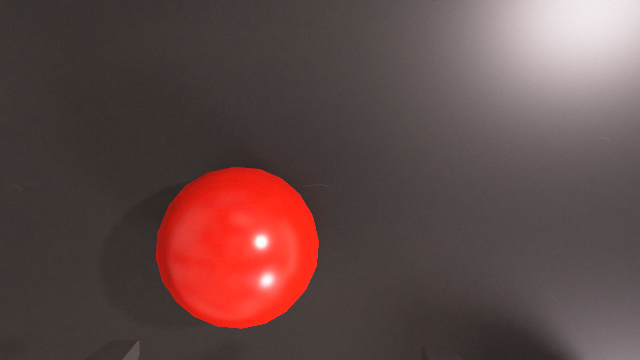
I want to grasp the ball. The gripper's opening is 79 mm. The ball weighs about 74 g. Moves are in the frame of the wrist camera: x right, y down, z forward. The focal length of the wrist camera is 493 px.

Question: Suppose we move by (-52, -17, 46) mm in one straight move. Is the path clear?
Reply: No.
